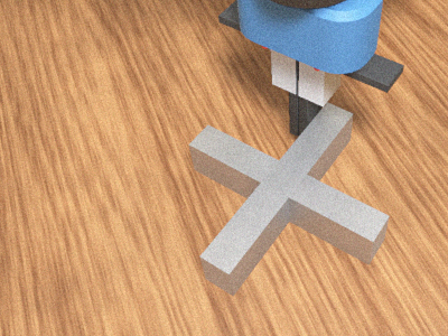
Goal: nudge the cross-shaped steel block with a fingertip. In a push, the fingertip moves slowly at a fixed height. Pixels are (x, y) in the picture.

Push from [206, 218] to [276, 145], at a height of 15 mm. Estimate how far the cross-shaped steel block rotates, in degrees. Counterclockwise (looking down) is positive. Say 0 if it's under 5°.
-34
